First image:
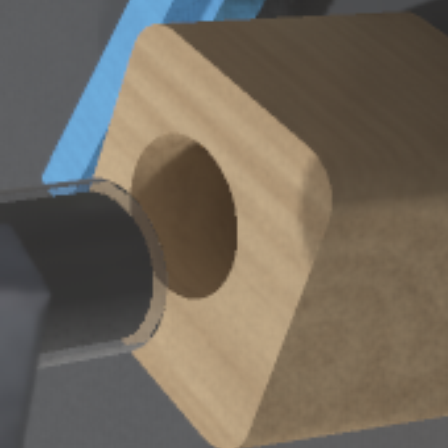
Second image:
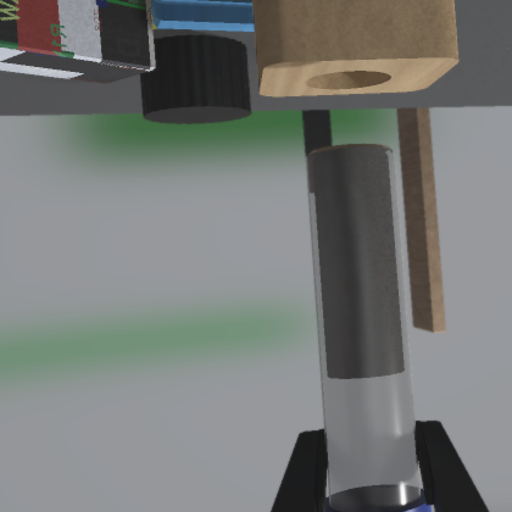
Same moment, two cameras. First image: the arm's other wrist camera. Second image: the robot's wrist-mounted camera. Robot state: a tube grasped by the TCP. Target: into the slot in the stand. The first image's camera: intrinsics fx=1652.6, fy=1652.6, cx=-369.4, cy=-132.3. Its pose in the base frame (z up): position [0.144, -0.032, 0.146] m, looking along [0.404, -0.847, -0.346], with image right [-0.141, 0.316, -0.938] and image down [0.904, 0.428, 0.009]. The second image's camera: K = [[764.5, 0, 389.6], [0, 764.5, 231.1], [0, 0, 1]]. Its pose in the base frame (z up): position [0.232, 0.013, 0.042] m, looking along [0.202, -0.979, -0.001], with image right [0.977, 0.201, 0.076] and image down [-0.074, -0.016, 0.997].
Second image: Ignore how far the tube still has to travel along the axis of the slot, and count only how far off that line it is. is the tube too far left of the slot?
yes
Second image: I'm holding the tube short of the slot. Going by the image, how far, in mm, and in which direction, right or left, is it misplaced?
0.9 mm, left
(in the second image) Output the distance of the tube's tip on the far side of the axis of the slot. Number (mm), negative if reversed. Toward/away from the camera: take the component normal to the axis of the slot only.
-10.8
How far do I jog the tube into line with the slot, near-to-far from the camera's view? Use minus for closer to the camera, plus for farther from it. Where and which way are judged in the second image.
+10.8 mm
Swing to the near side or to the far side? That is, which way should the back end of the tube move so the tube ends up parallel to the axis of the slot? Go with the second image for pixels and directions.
Far side
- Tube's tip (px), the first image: (113, 263)
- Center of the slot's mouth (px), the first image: (181, 215)
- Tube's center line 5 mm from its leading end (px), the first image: (80, 268)
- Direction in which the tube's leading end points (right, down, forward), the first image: [0.91, -0.02, 0.41]
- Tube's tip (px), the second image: (349, 151)
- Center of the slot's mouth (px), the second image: (348, 80)
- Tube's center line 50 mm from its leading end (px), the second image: (365, 369)
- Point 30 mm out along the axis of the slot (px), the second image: (357, 202)
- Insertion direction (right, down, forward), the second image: [-0.08, -1.00, 0.00]
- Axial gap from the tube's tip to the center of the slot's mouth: 18.5 mm
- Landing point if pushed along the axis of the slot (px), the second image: (343, 71)
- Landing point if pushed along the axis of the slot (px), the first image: (237, 249)
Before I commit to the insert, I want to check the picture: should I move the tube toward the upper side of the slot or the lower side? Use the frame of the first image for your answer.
Move it toward the upper side in the picture.
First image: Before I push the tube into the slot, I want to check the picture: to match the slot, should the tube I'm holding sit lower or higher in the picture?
higher
